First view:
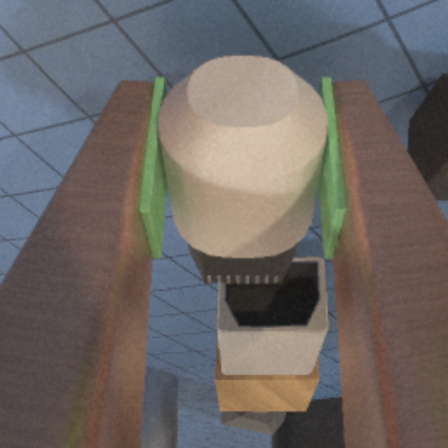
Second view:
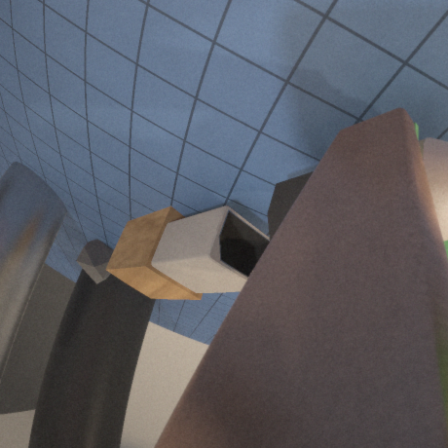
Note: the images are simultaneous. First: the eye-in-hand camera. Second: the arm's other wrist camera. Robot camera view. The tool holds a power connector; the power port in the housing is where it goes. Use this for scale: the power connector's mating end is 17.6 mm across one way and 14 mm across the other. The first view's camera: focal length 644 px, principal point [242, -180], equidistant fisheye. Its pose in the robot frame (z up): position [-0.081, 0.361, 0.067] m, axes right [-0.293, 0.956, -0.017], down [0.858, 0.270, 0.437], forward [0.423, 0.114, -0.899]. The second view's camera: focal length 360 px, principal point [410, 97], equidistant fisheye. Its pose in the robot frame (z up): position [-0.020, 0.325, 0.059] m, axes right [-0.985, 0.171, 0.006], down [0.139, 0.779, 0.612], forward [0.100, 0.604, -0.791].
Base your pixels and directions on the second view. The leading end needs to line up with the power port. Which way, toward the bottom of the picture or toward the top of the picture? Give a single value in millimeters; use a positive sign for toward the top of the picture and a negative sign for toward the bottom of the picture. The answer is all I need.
-2.7
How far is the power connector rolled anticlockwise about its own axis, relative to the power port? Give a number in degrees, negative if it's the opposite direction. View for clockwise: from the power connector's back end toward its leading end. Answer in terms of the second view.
1.0
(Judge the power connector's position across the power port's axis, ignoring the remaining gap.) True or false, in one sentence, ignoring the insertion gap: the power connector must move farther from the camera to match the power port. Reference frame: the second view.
True, it must move farther from the camera.
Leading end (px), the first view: [242, 247]
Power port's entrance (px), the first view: [272, 293]
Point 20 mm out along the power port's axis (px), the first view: [276, 253]
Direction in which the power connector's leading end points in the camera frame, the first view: [0.00, 0.89, 0.45]
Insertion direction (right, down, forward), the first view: [0.00, 0.90, 0.44]
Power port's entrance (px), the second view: [244, 248]
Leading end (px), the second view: [293, 227]
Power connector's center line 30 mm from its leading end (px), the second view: [406, 199]
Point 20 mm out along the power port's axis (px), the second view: [294, 238]
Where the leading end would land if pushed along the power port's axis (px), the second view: [228, 241]
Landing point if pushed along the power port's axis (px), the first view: [242, 298]
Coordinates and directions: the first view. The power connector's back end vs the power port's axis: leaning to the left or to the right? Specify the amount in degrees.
0.0°
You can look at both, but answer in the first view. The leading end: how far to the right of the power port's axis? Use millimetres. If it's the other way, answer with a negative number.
-5.8
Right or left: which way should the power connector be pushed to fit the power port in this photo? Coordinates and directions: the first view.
It should be pushed to the right.
